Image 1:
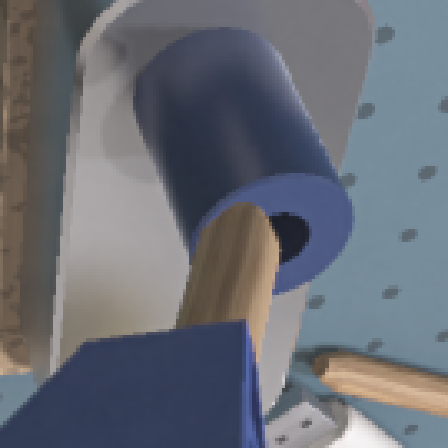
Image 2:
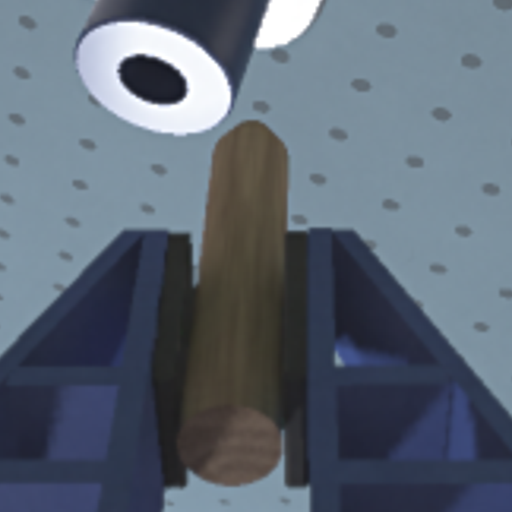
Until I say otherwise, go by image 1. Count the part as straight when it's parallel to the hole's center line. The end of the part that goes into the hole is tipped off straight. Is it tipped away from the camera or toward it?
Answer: away
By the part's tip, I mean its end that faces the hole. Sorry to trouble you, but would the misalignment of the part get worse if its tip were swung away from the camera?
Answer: Yes
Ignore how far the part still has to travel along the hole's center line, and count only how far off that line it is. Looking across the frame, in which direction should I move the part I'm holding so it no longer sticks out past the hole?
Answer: To the right.
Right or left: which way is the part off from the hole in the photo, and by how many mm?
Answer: Left, 1.7 mm
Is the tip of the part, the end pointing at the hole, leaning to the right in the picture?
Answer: Yes
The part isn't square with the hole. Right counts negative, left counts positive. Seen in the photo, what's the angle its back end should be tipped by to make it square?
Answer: -20°
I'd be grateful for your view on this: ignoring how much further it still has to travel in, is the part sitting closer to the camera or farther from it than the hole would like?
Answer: closer
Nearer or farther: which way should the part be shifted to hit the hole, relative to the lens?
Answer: Farther
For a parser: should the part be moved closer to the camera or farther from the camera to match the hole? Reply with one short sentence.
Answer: It should be moved farther from the camera.
